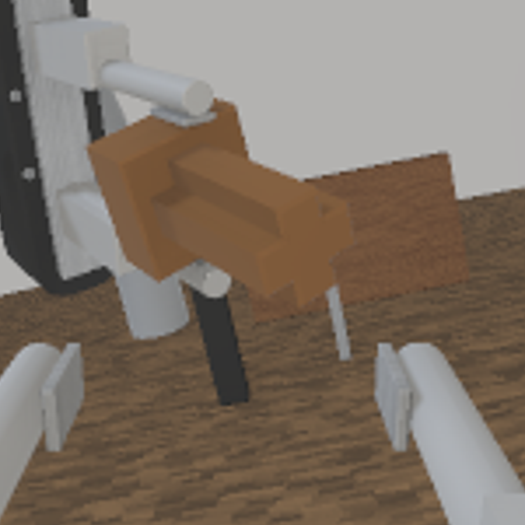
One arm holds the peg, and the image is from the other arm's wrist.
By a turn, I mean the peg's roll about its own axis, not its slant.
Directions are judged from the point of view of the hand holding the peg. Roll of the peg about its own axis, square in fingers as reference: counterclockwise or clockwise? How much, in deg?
11 deg clockwise

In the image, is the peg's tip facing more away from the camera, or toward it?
toward

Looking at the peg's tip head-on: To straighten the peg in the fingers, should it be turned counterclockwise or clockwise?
clockwise

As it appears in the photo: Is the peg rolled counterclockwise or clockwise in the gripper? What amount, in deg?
11 deg counterclockwise
